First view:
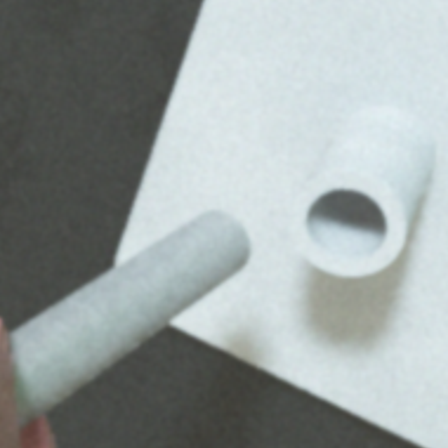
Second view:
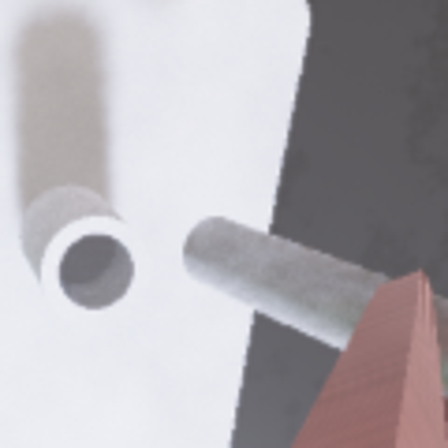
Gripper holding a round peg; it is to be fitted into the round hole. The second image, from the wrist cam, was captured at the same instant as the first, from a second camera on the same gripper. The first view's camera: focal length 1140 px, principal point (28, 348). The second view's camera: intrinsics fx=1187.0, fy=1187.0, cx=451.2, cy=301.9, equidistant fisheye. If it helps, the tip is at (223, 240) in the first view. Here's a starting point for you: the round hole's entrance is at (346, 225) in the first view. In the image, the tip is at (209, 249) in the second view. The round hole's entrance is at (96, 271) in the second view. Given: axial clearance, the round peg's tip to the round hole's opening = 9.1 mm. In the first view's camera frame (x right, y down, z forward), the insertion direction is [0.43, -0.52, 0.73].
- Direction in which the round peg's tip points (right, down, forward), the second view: [-0.67, -0.25, 0.70]
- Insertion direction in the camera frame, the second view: [-0.46, -0.27, 0.85]
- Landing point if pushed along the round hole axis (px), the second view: (197, 238)
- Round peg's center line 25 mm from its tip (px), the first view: (149, 290)
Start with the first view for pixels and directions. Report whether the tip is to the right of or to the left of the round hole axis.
Left
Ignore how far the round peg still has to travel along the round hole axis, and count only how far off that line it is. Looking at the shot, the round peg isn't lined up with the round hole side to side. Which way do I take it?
Right
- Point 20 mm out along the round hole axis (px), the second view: (117, 299)
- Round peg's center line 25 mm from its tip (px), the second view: (282, 279)
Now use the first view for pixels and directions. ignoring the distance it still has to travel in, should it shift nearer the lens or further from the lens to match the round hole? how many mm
nearer the lens, 11 mm
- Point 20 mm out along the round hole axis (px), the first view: (320, 274)
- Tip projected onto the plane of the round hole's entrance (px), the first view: (237, 219)
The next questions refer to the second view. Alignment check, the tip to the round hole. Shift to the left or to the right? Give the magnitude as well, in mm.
21 mm left
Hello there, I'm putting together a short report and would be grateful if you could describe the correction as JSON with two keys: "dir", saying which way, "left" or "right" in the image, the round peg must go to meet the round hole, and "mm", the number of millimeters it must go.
{"dir": "left", "mm": 21}
